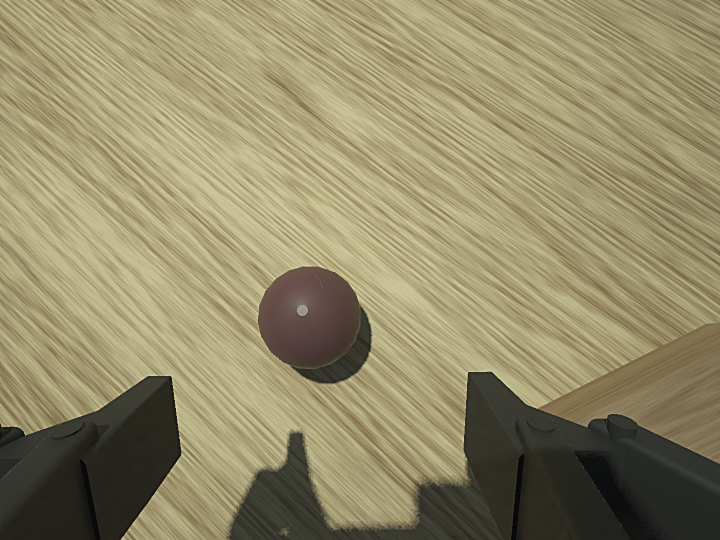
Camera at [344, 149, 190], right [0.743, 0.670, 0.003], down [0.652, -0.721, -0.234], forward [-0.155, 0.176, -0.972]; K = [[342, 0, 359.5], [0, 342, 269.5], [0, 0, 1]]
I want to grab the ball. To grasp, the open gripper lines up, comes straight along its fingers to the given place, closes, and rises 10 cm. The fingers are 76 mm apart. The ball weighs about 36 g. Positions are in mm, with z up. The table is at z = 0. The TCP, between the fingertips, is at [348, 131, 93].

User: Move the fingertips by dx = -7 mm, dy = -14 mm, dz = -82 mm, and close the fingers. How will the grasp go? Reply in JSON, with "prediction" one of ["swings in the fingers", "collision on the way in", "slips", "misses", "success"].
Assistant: {"prediction": "misses"}
